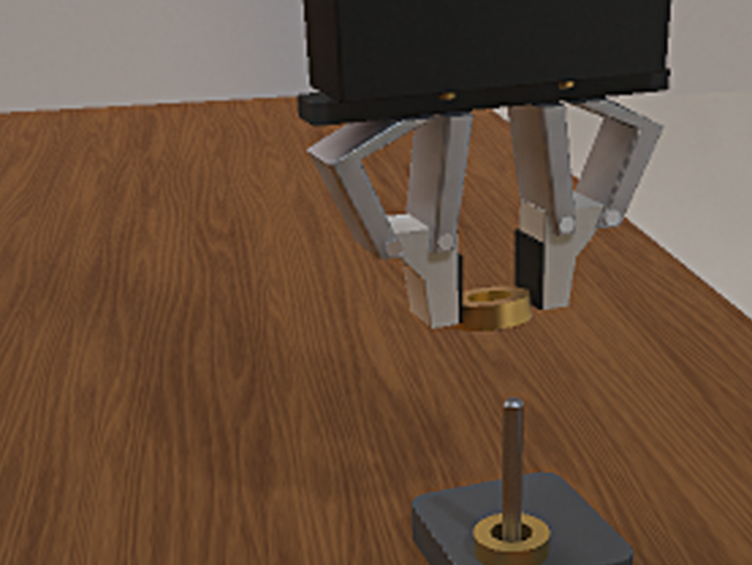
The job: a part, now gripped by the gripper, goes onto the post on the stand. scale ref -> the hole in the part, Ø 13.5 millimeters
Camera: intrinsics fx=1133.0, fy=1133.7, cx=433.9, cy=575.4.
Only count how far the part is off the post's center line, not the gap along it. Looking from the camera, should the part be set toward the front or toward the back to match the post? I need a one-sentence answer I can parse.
It should be set toward the front.
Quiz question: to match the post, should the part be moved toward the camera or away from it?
Toward it
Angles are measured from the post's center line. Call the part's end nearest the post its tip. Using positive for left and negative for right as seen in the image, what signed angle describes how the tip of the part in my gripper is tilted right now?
-5°
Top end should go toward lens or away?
toward
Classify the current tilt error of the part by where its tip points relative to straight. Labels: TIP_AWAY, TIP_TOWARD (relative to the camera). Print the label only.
TIP_TOWARD
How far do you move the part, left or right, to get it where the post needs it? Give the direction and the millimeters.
7.0 mm right
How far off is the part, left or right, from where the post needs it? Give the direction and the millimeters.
7.0 mm left
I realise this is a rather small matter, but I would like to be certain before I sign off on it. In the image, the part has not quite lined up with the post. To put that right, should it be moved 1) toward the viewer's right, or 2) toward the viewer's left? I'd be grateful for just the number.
1
